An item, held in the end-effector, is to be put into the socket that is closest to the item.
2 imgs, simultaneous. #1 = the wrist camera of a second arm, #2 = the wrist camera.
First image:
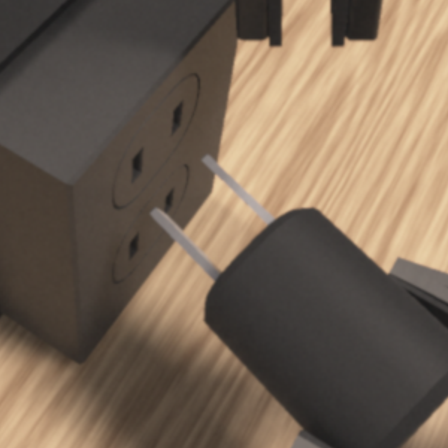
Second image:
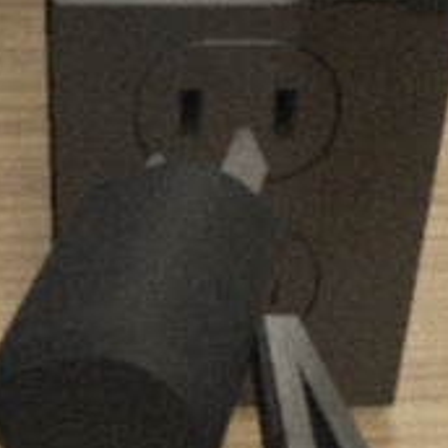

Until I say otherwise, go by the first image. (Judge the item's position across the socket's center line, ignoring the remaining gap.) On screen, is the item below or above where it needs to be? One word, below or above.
below

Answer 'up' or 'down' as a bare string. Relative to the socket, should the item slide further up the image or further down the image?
up

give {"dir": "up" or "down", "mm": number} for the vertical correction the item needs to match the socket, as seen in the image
{"dir": "up", "mm": 5}

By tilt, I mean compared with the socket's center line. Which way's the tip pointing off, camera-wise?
Away from the camera.

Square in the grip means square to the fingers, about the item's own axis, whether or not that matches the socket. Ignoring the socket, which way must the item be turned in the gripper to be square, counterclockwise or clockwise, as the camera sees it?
It must be turned clockwise in the gripper.

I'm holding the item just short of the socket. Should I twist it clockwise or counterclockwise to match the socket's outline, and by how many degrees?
Clockwise, 27 degrees.

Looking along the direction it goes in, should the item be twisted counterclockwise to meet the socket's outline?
No.

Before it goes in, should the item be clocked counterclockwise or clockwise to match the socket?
clockwise

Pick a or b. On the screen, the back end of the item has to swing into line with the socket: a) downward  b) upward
b
